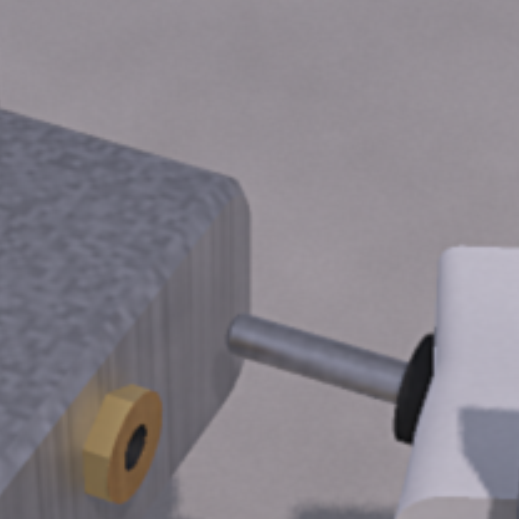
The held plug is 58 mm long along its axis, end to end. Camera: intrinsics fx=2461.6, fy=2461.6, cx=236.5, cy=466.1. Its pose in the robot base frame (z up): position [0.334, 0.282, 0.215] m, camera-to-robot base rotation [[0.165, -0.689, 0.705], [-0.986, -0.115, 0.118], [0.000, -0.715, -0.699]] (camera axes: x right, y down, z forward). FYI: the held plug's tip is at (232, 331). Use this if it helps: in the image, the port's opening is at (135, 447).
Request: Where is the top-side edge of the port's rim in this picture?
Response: (143, 423)

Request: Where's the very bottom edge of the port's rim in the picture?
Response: (127, 471)

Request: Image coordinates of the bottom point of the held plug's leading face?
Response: (227, 346)

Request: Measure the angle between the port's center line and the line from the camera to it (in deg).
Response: 70°

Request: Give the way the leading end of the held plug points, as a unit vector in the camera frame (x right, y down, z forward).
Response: [-0.90, -0.29, 0.32]

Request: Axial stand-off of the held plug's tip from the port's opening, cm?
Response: 0.1 cm

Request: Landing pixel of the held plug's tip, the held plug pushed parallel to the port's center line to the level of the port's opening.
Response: (221, 328)

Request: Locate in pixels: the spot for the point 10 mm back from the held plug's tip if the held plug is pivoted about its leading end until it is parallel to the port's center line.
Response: (332, 363)

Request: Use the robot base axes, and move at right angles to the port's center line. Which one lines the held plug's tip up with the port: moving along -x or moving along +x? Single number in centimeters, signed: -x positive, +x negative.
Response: 1.6

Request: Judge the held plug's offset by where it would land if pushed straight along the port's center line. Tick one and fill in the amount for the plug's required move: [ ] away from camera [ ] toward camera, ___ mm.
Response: Toward camera, 12 mm

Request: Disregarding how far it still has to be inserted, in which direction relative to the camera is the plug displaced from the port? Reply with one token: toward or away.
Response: away

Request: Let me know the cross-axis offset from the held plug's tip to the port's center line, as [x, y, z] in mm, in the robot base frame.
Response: [-16.4, 4.8, -0.2]

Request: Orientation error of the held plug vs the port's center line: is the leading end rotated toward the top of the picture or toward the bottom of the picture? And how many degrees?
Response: Down, 1°

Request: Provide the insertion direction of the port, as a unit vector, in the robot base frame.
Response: [0.28, 0.96, 0.00]

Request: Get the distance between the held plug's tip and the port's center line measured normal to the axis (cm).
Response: 1.7 cm
